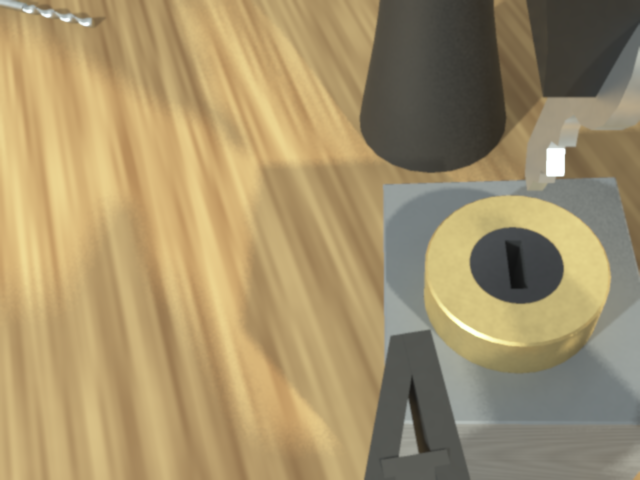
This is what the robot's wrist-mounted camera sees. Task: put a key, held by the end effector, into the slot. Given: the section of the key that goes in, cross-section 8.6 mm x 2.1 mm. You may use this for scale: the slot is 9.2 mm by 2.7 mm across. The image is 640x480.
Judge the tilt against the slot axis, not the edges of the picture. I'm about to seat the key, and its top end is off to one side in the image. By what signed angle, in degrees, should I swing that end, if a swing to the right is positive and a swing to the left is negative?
-8.0°

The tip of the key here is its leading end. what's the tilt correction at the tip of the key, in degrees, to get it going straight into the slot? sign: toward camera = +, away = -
+6.0°

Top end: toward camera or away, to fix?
away

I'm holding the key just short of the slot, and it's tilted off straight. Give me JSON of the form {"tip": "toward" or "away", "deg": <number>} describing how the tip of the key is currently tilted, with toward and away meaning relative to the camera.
{"tip": "away", "deg": 6.0}

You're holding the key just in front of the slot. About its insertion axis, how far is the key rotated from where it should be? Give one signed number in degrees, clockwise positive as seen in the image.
-2.1°

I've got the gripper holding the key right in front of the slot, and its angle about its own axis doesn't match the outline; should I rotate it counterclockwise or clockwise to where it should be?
Rotate it 2.1° clockwise.
